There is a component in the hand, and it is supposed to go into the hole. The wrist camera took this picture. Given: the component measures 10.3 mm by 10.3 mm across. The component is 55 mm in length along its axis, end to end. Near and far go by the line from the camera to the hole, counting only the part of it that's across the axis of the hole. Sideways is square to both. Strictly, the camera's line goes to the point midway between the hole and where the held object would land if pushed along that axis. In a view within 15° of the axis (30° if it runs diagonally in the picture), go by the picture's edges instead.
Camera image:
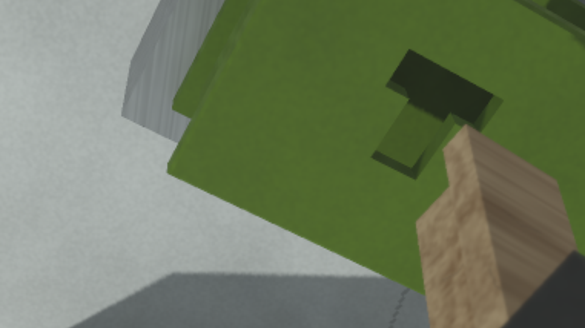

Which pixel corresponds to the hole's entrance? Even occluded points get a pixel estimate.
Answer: (424, 123)
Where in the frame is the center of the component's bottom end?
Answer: (471, 192)
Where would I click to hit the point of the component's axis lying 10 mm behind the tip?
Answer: (485, 261)
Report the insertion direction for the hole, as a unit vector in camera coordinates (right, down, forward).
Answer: [0.02, -0.60, 0.80]
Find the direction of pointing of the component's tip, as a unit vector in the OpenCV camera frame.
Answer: [0.07, -0.71, 0.70]
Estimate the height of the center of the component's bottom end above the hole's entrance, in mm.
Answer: 19.1
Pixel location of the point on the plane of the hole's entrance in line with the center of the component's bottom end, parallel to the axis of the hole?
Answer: (436, 109)
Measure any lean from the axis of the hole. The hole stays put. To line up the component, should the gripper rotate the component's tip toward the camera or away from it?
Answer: Rotate the tip 6° away from the camera.
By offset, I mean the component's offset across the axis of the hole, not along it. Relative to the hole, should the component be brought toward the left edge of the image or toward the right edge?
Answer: It should be brought toward the left edge.
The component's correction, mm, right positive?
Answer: -1.6 mm
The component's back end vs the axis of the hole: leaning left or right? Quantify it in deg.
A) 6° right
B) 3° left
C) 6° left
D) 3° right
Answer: C
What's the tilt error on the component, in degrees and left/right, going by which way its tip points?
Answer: 6° right
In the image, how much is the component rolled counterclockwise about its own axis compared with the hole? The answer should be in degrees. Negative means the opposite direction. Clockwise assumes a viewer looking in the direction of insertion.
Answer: -4
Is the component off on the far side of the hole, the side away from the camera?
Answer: No
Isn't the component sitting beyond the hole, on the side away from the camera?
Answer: No
